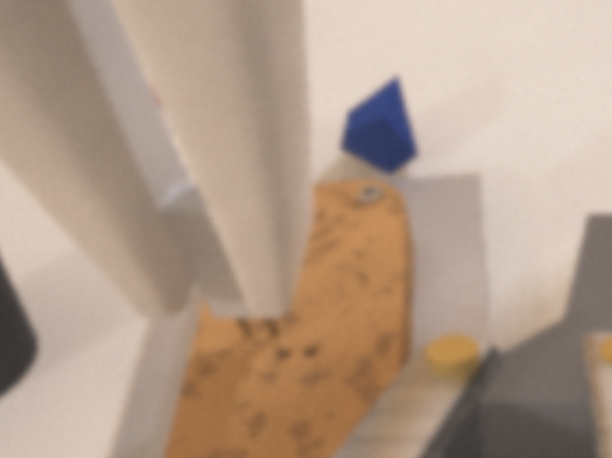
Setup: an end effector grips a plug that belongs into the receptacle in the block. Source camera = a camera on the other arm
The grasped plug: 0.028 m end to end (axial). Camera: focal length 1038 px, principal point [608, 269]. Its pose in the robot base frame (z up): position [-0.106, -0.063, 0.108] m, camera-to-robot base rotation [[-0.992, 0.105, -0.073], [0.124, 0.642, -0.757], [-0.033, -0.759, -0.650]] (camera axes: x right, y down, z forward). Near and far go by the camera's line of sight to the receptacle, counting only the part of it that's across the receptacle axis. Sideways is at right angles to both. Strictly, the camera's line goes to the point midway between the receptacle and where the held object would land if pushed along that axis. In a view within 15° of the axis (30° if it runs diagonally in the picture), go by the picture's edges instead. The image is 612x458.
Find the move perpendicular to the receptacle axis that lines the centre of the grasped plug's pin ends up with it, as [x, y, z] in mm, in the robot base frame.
[-4.8, 3.8, 0.0]
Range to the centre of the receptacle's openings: 14.3 cm
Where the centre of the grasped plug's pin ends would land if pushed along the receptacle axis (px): [263, 336]
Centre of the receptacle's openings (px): [296, 352]
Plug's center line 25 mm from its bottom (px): [207, 210]

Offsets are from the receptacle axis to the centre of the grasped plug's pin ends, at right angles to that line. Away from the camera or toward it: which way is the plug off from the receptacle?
away

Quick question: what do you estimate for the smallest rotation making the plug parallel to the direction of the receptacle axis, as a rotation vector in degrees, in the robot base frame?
[11, 1, 0]

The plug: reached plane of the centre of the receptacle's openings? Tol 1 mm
Yes
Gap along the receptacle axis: 0.3 mm

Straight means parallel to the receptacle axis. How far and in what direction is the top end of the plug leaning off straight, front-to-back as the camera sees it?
11° toward the camera

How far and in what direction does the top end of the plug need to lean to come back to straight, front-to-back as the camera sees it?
11° away from the camera
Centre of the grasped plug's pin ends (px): [262, 334]

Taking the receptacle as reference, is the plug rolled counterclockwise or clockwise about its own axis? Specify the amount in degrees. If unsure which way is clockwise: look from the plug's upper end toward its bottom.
Can't tell exactly from this view: somewhere between 27° clockwise and 9° counterclockwise. I'd look again from closer, or from another side.
